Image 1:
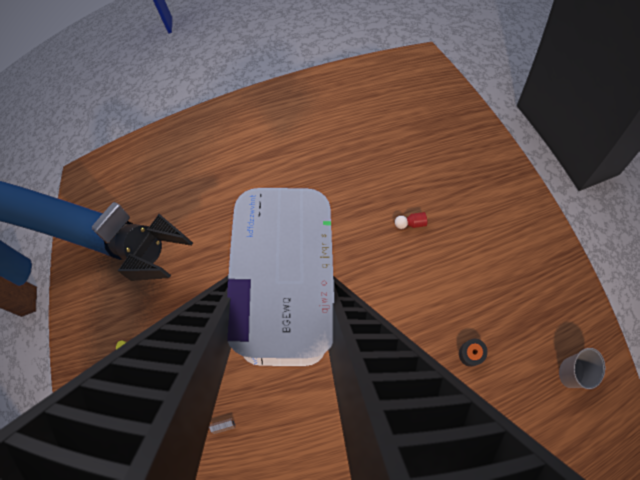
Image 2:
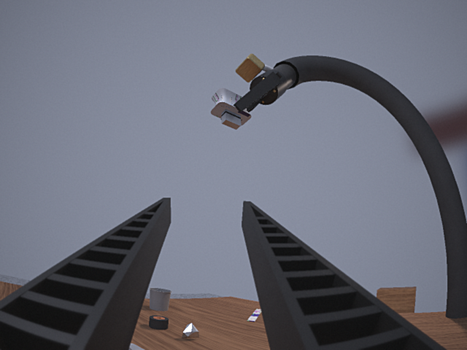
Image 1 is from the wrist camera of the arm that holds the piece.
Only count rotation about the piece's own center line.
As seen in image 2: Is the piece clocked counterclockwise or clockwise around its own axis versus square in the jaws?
Clockwise
